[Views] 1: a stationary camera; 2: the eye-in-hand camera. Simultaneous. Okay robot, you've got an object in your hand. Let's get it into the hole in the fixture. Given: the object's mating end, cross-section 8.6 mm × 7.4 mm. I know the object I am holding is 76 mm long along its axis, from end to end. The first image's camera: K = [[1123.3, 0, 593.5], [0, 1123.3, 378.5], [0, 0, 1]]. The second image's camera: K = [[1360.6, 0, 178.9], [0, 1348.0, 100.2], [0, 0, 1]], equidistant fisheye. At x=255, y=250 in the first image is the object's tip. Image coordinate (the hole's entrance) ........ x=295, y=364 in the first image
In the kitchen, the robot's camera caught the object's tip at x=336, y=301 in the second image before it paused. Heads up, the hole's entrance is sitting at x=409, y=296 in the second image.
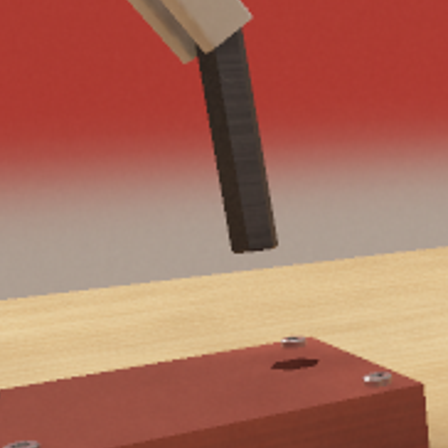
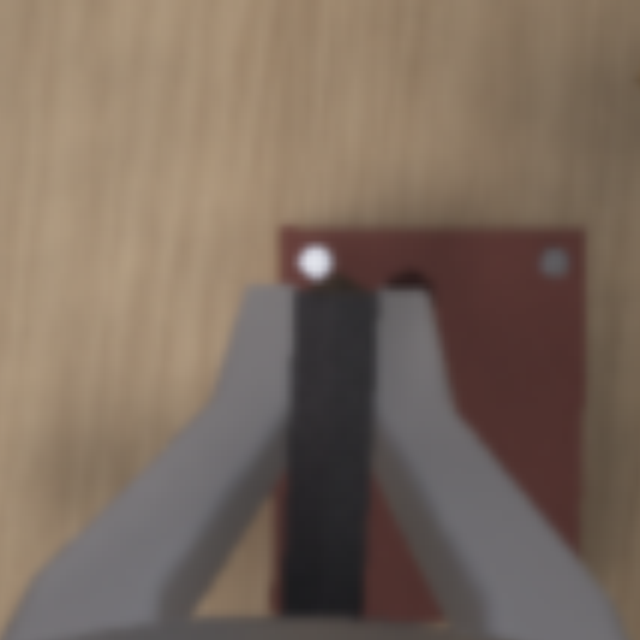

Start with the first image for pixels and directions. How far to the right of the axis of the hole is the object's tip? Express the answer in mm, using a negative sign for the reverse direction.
-4.4

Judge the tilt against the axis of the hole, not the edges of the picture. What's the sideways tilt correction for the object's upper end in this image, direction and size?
Right, 3°

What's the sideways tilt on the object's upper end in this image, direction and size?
Left, 3°

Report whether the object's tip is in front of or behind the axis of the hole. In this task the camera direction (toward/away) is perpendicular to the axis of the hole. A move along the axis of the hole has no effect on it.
Behind

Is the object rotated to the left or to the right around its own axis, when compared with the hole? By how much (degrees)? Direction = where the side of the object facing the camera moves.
Left, 1 degree

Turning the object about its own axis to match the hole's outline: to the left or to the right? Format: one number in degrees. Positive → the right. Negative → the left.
1

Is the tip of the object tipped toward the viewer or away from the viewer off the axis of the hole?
Toward

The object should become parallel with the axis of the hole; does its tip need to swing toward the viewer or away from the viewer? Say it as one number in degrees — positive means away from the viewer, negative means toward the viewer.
4
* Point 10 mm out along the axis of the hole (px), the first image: x=288, y=308
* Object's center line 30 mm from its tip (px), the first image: x=226, y=80
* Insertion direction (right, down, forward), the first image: [0.05, 0.97, 0.26]
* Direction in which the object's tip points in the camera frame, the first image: [0.11, 0.97, 0.20]
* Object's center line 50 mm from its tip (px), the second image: x=335, y=323
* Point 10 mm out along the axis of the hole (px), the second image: x=418, y=297
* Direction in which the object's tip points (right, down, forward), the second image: [0.12, 0.10, 0.99]
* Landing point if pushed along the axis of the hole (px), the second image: x=325, y=297
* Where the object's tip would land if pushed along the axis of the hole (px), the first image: x=268, y=352

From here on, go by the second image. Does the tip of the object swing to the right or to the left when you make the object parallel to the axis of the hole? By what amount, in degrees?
Left, 5 degrees

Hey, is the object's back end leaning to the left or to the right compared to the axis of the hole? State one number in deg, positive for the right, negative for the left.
-5

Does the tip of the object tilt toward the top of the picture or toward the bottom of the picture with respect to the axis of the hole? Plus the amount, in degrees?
Up, 1 degree
